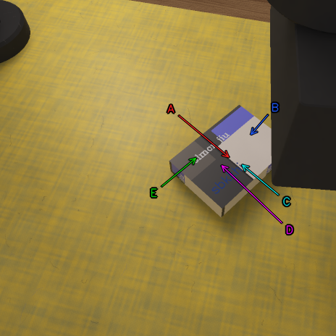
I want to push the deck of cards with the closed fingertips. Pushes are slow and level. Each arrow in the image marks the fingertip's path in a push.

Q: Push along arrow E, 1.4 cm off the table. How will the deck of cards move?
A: It slides, and turns clockwise by about 20° (seen from above).
